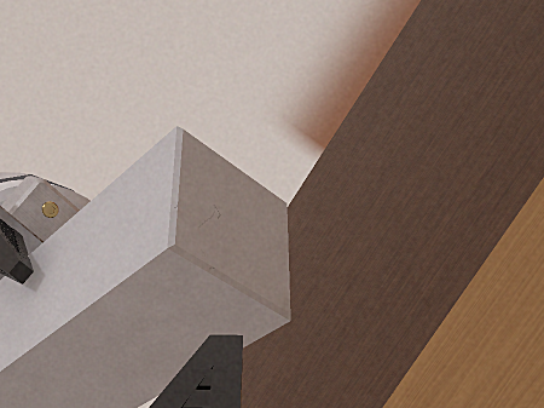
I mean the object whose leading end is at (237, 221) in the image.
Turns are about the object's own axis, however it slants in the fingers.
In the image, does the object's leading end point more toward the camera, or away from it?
toward
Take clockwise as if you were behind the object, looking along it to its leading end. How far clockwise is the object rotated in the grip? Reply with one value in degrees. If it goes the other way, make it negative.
+15
